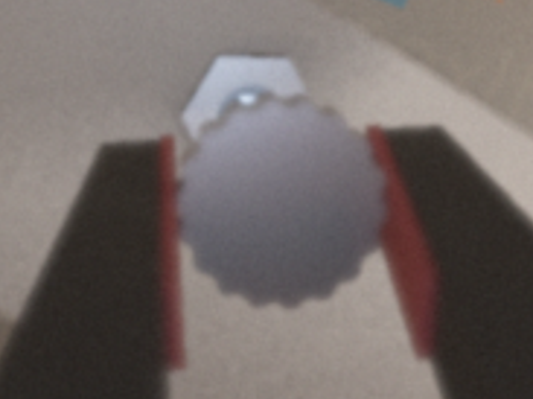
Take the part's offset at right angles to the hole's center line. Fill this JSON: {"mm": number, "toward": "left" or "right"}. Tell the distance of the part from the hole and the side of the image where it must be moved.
{"mm": 1, "toward": "right"}

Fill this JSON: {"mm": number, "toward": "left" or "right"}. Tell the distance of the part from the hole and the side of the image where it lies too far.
{"mm": 1, "toward": "left"}

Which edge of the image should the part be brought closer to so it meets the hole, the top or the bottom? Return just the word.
bottom

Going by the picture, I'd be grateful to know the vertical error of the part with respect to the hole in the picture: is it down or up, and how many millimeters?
Up, 1 mm

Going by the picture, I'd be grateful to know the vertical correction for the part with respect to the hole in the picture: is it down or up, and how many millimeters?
Down, 1 mm
